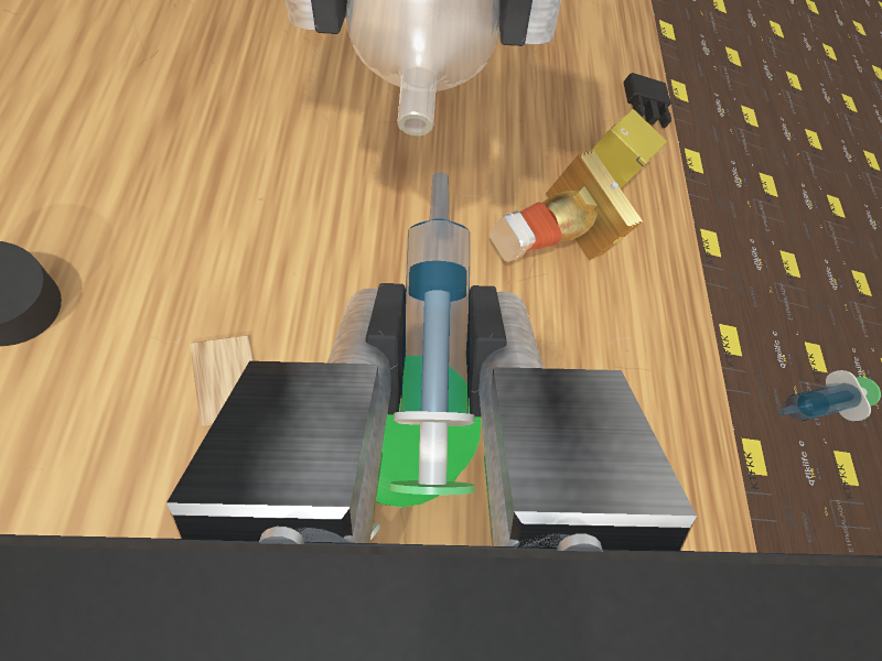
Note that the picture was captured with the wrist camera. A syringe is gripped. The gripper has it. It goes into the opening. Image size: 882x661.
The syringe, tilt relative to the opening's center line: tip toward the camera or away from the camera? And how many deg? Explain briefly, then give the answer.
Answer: Tip at (440, 176)
50 mm back along its center line: (435, 366)
If it were straight, that would be at (429, 365)
The difference has a component of 0.8 px away from the camera
At about 0.76 px/mm, that's 0.8 / 0.76 = 1.1 mm
Its tail end leans asin(1.1 / 50) = 1° that way, so its tip points toward the camera
So: toward, 1°
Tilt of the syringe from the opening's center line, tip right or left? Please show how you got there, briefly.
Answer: Tip at (440, 176)
50 mm back along its center line: (435, 366)
If it were straight, that would be at (429, 365)
The difference has a component of 6.7 px right
At about 4.23 px/mm, that's 6.7 / 4.23 = 1.6 mm
Its tail end leans asin(1.6 / 50) = 2° that way, so its tip points left
So: left
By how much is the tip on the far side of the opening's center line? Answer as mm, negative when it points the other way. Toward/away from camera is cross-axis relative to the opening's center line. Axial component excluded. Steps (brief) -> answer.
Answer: Tip at (440, 176), opening at (415, 125)
Gap along the axis ≈ 13.1 mm
Pushed straight in, it lands at (443, 133)
Its miss has a component of 5.1 px away from the camera
Scale that way ≈ 2.42 px/mm
Offset = 5.1 / 2.42 = 2.1 mm
So: 2.1
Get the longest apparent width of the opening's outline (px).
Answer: 22 px
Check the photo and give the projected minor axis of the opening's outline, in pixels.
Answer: 14 px
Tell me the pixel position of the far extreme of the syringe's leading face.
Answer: (440, 180)
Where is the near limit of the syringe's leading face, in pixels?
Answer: (441, 172)
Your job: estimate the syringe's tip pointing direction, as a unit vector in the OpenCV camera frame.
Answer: [0.03, -0.97, 0.23]
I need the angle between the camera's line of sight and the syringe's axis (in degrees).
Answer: 60°
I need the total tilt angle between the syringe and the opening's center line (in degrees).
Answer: 2°
